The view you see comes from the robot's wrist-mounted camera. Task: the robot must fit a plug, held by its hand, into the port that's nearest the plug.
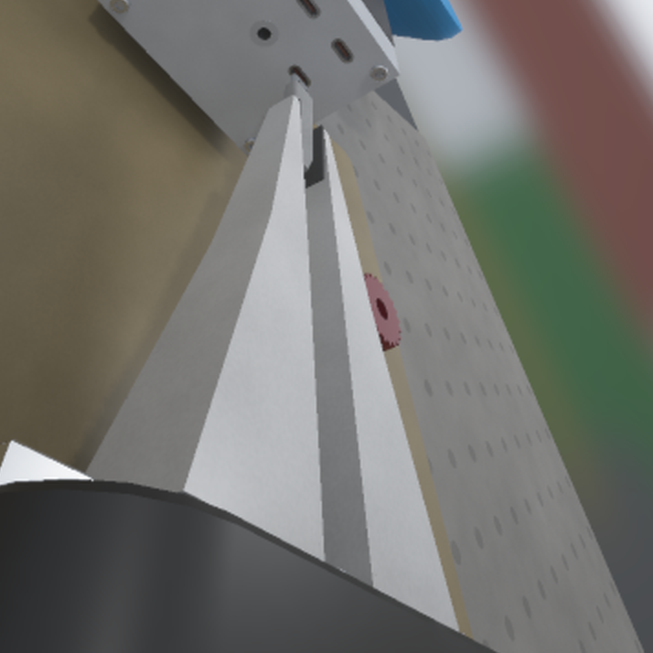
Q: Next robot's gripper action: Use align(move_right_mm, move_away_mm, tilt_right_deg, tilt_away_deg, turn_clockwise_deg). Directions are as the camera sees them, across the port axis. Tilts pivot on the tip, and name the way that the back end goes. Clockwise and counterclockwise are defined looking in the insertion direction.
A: align(0.0, -0.1, 0, 0, 0)
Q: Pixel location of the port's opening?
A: (299, 76)
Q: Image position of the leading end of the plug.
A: (299, 82)
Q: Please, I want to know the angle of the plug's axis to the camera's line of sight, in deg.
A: 31°
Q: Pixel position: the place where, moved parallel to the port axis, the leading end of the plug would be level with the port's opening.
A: (299, 77)
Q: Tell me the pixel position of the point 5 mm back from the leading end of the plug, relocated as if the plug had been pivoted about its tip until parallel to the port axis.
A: (299, 90)
